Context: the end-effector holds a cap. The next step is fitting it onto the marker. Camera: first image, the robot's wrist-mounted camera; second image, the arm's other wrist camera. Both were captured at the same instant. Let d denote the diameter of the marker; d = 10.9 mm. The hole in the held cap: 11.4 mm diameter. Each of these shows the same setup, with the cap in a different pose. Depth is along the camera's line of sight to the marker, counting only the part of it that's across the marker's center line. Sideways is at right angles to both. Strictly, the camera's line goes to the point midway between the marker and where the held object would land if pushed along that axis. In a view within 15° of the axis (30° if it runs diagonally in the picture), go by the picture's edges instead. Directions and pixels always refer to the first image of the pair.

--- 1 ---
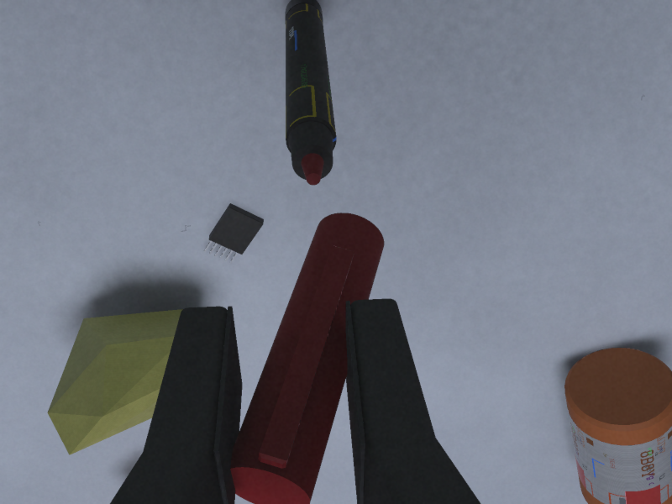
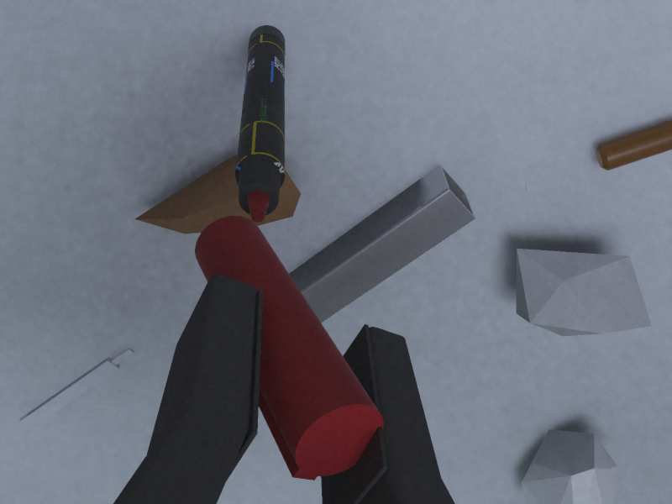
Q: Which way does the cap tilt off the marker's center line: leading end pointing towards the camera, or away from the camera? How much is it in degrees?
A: 10 deg towards
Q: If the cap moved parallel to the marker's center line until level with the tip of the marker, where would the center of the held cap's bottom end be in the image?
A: (344, 188)

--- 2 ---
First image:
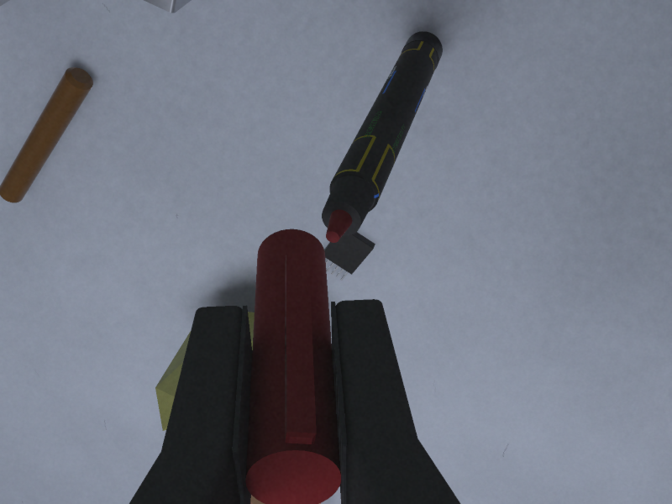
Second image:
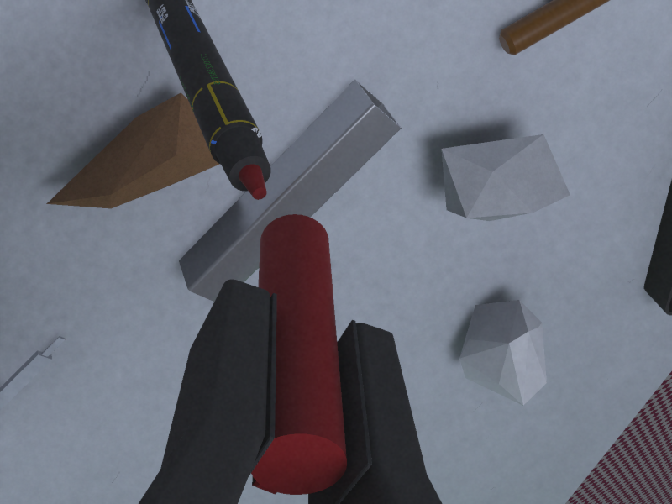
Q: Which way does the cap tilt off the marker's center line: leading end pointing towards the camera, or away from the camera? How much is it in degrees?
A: 9 deg away
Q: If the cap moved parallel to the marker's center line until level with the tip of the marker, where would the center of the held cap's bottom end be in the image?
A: (308, 224)
